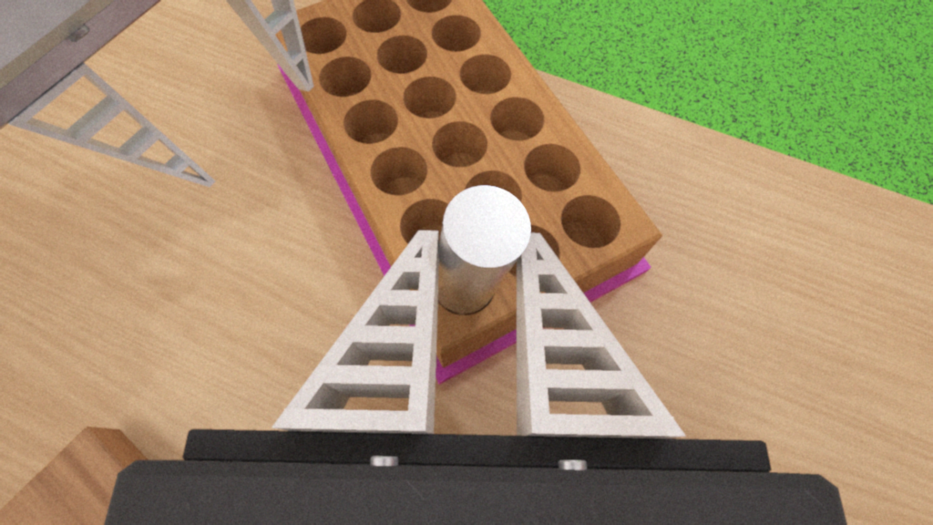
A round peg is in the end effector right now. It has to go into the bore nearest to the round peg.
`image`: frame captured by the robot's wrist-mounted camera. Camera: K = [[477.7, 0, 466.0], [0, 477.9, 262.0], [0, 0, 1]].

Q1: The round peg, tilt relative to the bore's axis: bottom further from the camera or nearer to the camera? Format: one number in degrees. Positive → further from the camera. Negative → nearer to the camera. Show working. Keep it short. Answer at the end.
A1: Bottom at (463, 282)
30 mm back along its center line: (477, 249)
If it were straight, that would be at (464, 241)
The difference has a component of 7.4 px nearer to the camera
At about 3.63 px/mm, that's 7.4 / 3.63 = 2.0 mm
Its back end leans asin(2.0 / 30) = 4° that way, so its bottom points further from the camera
So: 4
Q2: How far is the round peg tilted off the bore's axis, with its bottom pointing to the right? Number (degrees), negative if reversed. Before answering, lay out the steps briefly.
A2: Bottom at (463, 282)
30 mm back along its center line: (477, 249)
If it were straight, that would be at (464, 241)
The difference has a component of 13.2 px to the right
At about 3.99 px/mm, that's 13.2 / 3.99 = 3.3 mm
Its back end leans asin(3.3 / 30) = 6° that way, so its bottom points to the left
So: -6
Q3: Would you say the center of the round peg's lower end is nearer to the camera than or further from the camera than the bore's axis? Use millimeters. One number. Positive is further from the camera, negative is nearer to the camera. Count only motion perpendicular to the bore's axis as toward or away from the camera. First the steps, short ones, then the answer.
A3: Bottom at (463, 282), bore at (464, 284)
Gap along the axis ≈ 2.0 mm
Pushed straight in, it lands at (463, 284)
Its miss has a component of 0.2 px further from the camera
Scale that way ≈ 3.01 px/mm
Offset = 0.2 / 3.01 = 0.1 mm
So: 0.1
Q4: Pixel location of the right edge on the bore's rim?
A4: (495, 285)
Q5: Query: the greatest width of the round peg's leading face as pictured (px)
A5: 62 px
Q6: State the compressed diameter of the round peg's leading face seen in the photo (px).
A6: 59 px
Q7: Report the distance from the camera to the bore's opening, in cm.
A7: 15.0 cm
